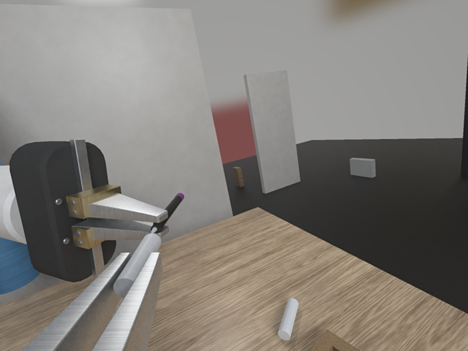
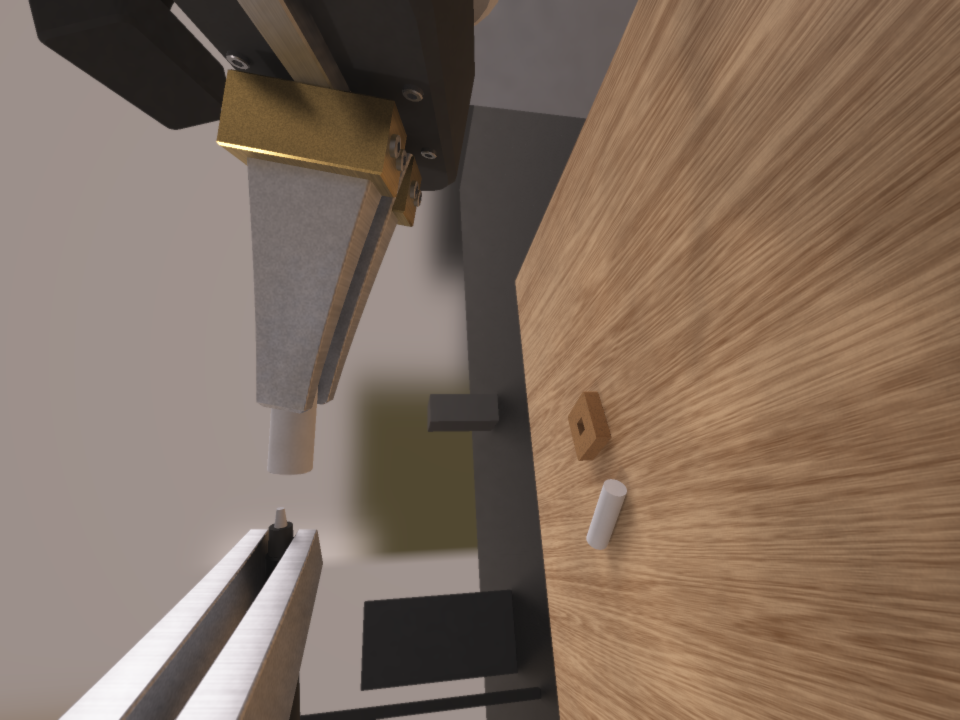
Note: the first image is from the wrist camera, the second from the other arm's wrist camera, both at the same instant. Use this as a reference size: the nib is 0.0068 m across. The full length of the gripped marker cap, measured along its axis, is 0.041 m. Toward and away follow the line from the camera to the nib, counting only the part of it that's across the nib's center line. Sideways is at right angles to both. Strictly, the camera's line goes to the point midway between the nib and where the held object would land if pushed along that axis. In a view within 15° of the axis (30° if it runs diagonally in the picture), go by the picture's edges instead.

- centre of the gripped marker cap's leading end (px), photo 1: [152, 240]
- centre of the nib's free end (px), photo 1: [152, 232]
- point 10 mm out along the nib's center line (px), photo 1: [147, 239]
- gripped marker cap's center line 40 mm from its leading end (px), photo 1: [126, 286]
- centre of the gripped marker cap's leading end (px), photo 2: [290, 469]
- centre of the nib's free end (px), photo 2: [280, 508]
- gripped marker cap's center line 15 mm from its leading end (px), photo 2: [293, 417]
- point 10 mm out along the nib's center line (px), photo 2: [279, 472]
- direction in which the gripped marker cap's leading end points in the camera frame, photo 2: [-0.07, 1.00, 0.01]
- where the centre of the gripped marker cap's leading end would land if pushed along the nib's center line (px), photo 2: [290, 503]
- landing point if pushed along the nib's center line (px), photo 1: [157, 234]
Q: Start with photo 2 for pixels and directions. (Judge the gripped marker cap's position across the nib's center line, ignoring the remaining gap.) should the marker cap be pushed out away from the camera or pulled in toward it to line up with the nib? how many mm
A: pulled in toward the camera, 3 mm
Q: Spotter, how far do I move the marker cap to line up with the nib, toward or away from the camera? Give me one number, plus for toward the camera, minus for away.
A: +3 mm
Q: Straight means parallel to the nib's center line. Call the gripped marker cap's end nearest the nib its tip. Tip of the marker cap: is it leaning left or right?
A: Left.
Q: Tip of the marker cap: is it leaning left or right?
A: Left.
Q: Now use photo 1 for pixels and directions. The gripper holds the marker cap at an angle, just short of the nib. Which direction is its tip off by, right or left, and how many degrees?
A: Left, 4.0 degrees
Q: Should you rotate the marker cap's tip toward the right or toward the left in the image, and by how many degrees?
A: Toward the right, 4.0°
